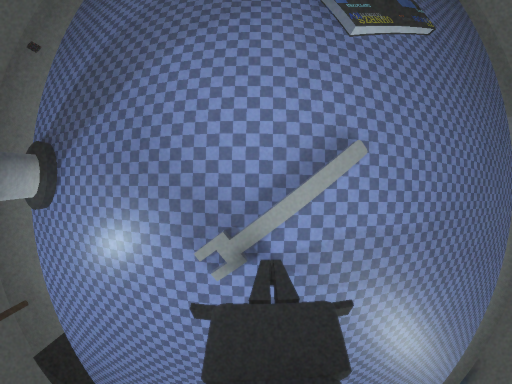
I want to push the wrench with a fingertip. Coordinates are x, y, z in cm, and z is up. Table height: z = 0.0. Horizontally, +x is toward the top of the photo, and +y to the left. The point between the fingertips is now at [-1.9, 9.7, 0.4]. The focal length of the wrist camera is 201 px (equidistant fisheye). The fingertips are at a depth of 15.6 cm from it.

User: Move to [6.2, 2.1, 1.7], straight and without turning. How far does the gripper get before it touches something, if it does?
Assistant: All the way

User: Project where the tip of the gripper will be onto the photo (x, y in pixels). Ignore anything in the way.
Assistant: [367, 162]

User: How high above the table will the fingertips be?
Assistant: 1.7 cm

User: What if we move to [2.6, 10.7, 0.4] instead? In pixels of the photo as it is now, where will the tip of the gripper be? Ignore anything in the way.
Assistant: [257, 207]

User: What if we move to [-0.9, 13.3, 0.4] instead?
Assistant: [224, 250]
